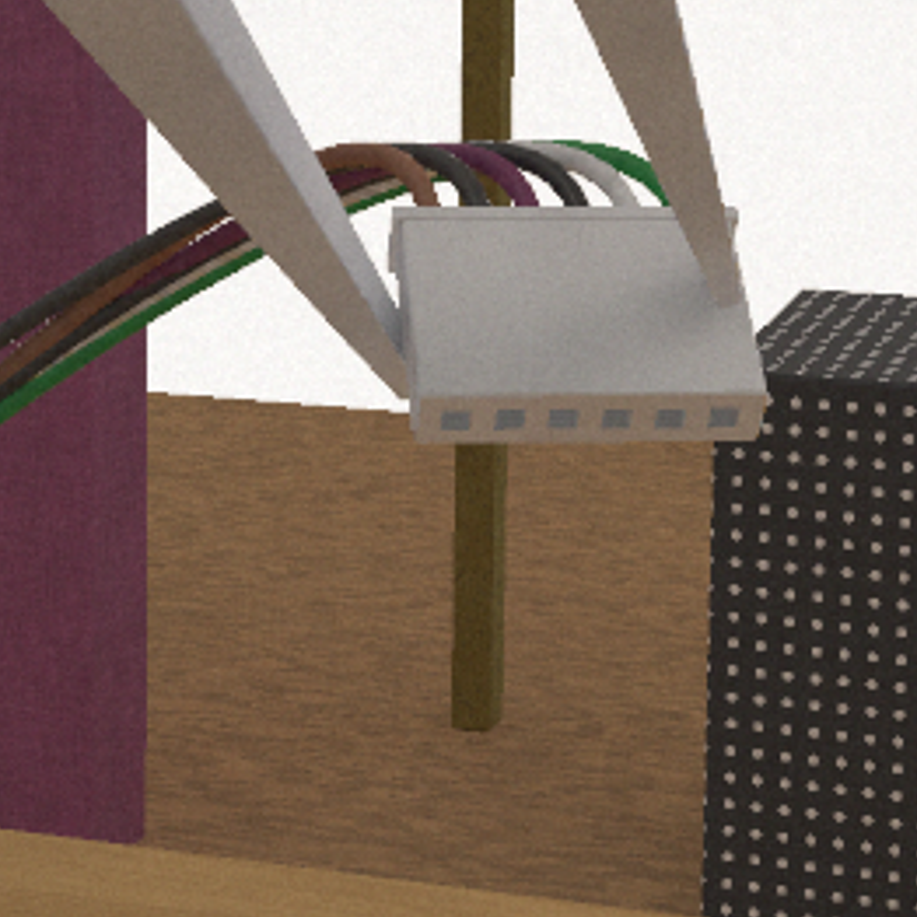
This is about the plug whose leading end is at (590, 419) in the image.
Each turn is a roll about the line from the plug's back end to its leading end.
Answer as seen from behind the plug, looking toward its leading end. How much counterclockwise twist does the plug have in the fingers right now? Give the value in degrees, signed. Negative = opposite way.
25
